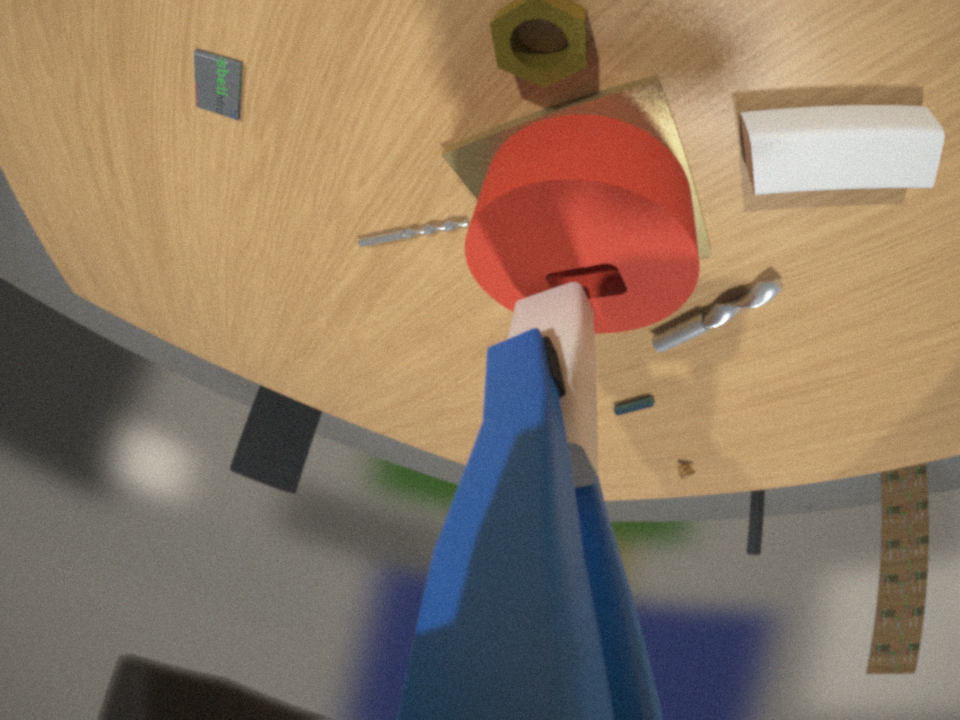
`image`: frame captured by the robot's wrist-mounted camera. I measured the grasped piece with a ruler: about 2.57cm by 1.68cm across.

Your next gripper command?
Swing the grasped piece's back end 3.6 deg left and 24.4 deg farther from the camera, pivoting on its tip. Move the grasped piece 10 mm right and 8 mm closer to the camera. Then guide it straight in.
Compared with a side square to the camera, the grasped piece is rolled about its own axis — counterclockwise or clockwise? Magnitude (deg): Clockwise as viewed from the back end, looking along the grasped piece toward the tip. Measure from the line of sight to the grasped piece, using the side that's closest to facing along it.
26.0 deg counterclockwise
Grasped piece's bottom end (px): (554, 310)
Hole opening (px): (586, 283)
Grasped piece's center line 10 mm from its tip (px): (552, 326)
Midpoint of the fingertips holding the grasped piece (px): (540, 389)
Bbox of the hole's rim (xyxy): [542, 261, 629, 302]
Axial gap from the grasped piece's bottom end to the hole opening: 8 mm
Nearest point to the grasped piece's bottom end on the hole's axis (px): (584, 302)
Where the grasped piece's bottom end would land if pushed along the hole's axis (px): (556, 292)
